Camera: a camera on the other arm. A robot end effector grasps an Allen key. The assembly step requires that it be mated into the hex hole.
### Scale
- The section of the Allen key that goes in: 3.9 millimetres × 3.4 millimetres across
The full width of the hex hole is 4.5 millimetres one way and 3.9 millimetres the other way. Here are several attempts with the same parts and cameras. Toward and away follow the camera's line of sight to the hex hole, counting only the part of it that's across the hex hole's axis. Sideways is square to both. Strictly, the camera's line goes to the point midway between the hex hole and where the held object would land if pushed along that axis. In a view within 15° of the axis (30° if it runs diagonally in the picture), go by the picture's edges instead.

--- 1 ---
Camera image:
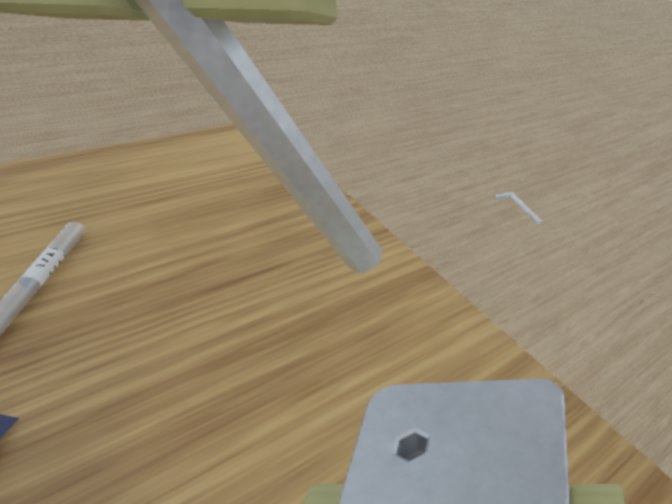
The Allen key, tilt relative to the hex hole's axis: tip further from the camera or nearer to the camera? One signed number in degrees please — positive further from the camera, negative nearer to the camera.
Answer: 10
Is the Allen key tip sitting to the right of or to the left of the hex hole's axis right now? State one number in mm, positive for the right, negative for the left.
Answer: 1
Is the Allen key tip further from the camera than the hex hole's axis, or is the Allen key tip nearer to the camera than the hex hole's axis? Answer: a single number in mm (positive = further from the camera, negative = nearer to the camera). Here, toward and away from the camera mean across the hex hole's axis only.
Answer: 2
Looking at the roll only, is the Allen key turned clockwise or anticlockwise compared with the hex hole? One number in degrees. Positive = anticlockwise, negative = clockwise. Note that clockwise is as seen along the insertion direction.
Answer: -2
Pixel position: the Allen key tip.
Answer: (366, 260)
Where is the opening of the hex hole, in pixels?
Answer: (411, 444)
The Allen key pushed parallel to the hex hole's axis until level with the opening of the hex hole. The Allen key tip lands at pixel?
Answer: (414, 429)
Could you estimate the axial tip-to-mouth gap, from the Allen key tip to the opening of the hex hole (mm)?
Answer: 30

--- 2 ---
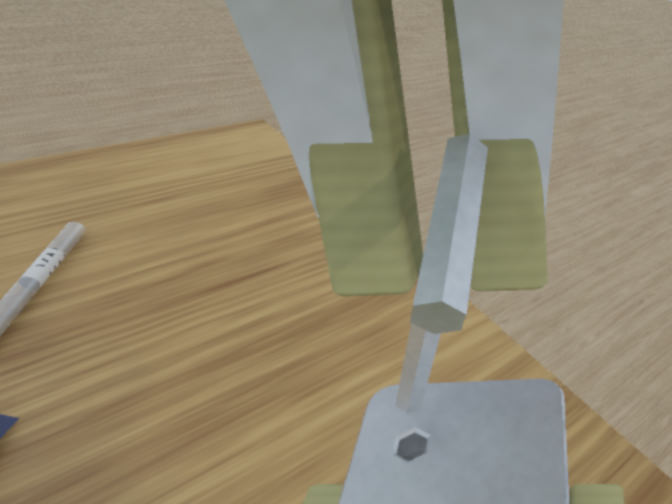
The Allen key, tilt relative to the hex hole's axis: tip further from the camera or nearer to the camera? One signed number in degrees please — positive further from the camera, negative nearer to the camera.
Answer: 18
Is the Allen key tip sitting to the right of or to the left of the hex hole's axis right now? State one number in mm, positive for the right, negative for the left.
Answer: 1
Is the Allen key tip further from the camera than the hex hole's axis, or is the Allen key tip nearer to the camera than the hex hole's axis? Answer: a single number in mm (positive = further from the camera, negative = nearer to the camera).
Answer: 4
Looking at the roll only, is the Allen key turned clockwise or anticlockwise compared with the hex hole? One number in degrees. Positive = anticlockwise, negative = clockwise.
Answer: 0
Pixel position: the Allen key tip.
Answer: (408, 401)
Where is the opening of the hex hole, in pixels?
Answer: (411, 444)
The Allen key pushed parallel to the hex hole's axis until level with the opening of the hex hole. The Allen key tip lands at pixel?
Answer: (414, 421)
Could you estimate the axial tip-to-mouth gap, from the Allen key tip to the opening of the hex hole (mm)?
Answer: 5

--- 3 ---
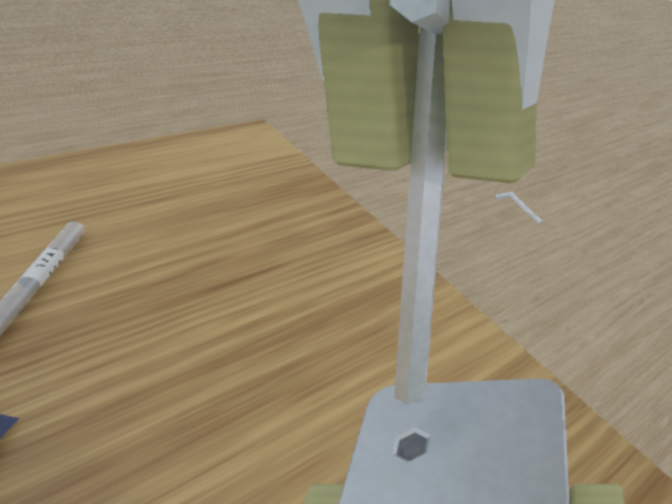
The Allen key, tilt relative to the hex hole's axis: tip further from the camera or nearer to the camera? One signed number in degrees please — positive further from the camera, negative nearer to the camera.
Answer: -15
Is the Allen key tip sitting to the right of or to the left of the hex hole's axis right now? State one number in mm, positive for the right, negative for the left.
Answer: 1
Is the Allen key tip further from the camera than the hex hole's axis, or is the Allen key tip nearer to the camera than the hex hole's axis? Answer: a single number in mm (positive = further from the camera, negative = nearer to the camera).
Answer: -2
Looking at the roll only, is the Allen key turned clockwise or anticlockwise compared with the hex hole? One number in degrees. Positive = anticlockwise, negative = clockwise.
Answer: 1
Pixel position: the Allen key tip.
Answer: (409, 396)
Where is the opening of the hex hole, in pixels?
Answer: (411, 444)
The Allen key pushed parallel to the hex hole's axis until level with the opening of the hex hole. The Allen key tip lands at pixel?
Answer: (425, 455)
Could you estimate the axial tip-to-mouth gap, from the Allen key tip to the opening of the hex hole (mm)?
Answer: 12

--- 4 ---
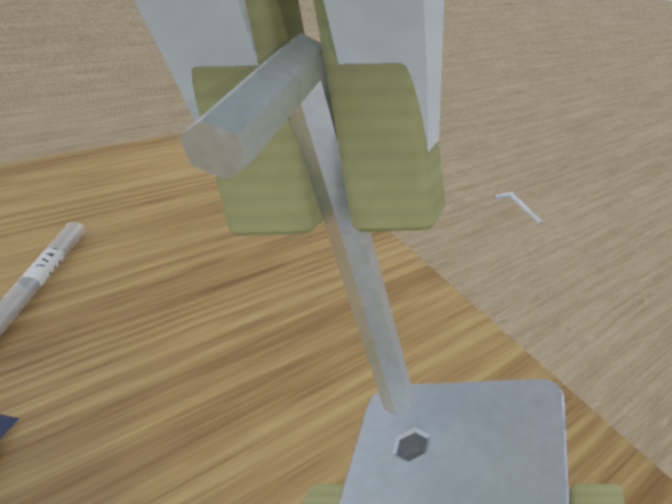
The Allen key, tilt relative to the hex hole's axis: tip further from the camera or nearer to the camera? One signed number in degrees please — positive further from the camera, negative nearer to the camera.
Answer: 0
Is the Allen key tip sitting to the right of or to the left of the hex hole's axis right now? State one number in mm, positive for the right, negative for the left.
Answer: 0
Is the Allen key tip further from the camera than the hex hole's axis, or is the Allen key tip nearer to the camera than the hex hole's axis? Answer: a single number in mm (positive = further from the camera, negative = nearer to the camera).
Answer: 0
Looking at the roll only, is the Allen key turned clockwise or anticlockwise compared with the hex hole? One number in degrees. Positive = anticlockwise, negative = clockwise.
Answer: 0
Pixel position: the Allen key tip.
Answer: (399, 404)
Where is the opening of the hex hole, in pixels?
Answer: (411, 444)
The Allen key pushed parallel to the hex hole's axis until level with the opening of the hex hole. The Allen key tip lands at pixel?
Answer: (411, 444)
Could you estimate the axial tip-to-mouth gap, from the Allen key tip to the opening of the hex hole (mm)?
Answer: 9

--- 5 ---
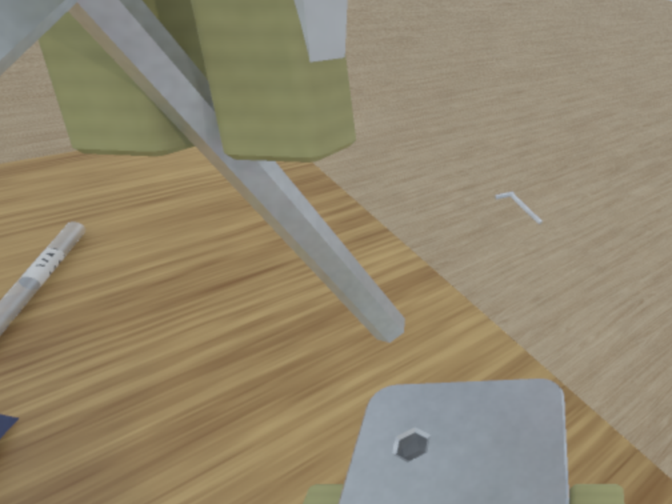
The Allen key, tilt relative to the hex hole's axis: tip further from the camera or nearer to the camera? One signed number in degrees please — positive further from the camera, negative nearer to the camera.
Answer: 6
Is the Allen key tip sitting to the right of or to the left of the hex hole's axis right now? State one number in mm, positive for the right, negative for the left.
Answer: 1
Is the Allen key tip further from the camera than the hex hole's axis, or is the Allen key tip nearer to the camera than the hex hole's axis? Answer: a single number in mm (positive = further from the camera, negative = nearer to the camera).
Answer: 2
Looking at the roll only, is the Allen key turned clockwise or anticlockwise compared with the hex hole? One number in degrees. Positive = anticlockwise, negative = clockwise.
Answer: 3
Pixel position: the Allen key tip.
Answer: (391, 330)
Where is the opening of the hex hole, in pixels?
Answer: (411, 444)
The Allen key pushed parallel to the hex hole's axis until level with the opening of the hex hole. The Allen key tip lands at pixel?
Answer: (419, 431)
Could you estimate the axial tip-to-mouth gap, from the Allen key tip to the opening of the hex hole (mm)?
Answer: 20

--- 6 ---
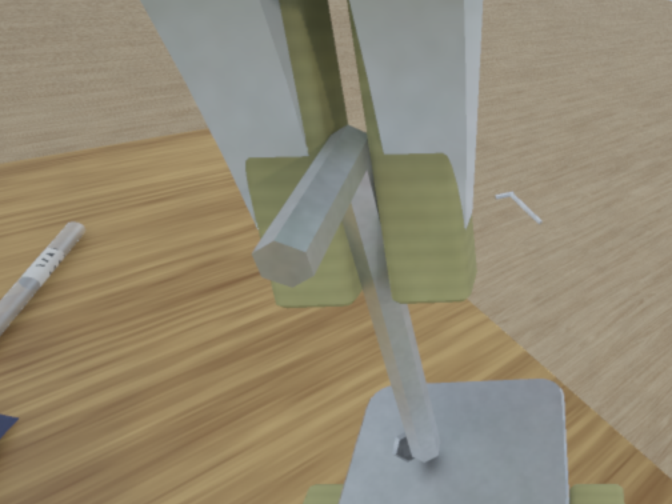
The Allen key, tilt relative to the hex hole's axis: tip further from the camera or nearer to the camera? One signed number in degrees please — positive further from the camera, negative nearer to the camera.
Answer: 0
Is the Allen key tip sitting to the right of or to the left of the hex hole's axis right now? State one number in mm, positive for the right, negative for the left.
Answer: 2
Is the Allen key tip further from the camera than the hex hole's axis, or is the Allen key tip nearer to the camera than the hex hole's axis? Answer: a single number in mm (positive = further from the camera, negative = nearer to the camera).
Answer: -3
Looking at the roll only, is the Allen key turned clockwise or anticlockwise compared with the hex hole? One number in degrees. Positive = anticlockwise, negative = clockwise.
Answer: 0
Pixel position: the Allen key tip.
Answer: (426, 450)
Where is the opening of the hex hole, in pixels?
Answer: (411, 444)
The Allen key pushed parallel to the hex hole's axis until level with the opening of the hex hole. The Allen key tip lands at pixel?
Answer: (428, 457)
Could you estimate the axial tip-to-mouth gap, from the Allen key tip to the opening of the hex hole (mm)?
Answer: 2

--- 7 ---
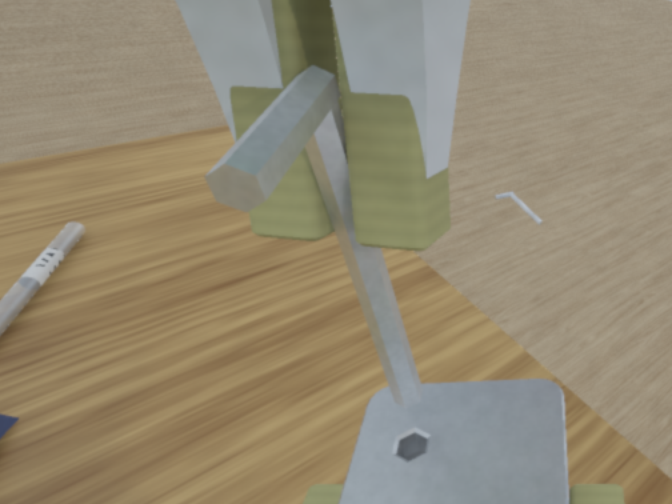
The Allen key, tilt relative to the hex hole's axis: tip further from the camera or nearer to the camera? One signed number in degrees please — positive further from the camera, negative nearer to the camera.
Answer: 1
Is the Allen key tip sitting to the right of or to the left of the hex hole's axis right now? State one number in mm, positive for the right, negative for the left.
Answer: 1
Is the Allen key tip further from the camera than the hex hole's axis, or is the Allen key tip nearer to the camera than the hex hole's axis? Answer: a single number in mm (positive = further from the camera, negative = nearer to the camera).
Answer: 3
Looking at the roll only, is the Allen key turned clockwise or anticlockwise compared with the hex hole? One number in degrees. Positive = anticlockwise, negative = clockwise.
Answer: -1
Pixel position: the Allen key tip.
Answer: (409, 397)
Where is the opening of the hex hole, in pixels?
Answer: (411, 444)
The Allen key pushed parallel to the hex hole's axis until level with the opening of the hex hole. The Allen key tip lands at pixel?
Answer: (415, 421)
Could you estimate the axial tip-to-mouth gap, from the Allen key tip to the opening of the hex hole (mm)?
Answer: 5
